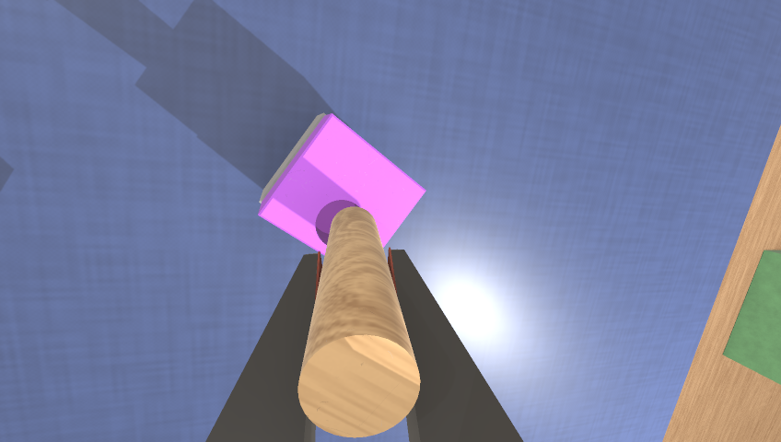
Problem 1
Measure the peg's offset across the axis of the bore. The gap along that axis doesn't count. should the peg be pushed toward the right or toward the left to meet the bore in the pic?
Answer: toward the left

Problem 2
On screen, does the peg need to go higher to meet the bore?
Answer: Yes

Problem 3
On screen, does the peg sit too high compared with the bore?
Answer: No

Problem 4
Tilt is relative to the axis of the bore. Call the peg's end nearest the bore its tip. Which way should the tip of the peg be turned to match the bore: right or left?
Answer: Left

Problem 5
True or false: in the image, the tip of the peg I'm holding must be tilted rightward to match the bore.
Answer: False
